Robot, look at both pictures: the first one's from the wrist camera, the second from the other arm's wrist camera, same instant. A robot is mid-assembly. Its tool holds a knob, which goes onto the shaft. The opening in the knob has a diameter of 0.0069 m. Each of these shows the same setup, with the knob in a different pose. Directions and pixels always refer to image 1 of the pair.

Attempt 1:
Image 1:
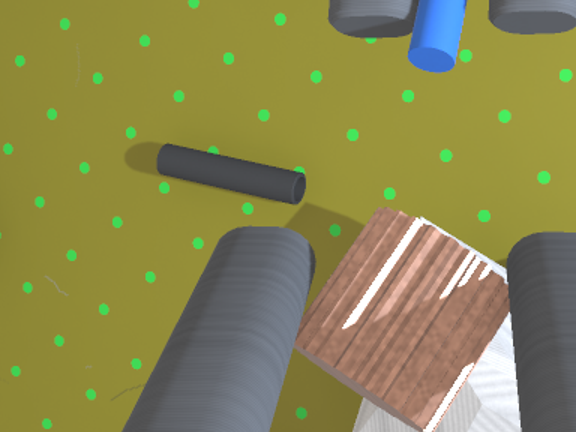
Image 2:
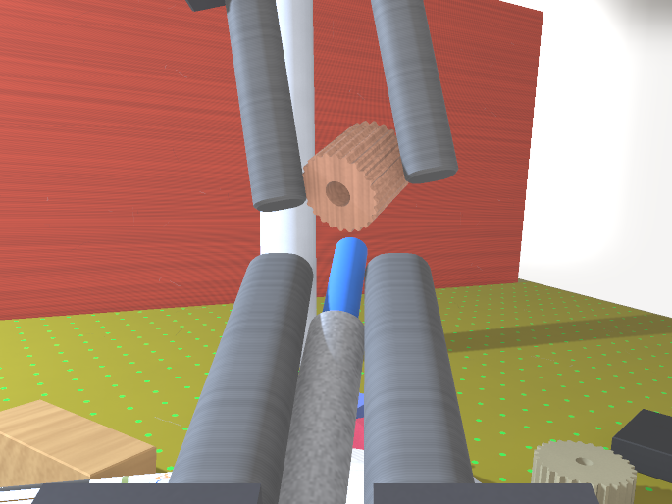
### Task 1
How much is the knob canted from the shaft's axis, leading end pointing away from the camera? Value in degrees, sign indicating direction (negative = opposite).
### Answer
-7
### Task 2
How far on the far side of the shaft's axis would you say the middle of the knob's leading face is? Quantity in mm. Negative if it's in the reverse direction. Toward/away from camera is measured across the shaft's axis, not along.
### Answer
1.7
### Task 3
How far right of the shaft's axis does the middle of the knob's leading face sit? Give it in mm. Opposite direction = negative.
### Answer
6.8
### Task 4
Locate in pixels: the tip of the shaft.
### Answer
(431, 60)
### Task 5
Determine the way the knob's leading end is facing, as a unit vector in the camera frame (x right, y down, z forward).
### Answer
[0.54, -0.80, 0.25]

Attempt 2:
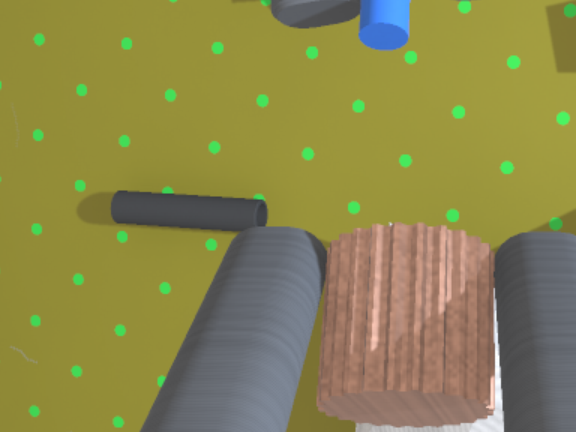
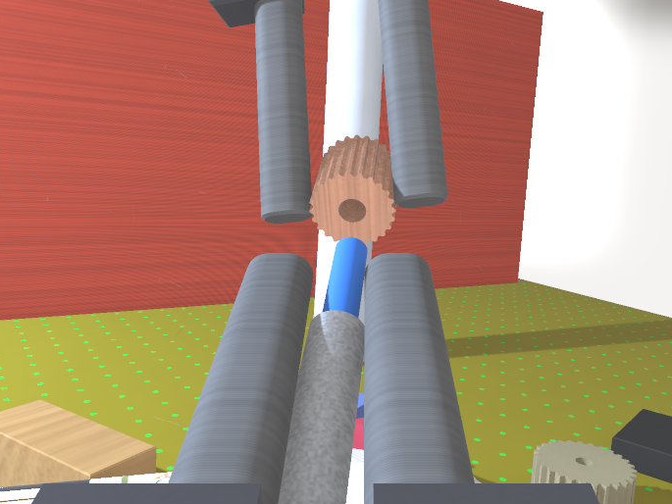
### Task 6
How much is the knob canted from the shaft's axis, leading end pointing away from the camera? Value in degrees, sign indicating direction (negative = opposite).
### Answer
0
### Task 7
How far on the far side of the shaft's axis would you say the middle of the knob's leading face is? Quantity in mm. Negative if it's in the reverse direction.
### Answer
7.7
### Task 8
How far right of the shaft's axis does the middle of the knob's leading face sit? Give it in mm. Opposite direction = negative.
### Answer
4.9
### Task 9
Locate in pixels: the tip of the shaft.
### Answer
(383, 36)
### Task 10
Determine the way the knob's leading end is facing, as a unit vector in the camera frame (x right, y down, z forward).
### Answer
[0.02, -0.91, 0.40]
